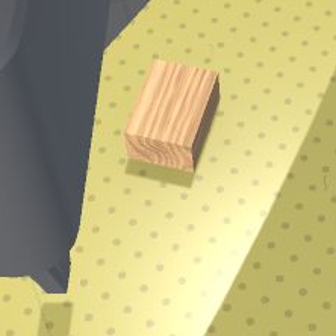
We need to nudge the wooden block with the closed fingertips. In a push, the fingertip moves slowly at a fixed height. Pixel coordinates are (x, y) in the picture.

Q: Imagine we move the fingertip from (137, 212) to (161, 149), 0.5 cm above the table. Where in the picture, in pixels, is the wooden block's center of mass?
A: (173, 115)

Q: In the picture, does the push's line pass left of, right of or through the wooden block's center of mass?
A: Through it

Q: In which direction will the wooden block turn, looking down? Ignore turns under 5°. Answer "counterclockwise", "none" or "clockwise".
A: none
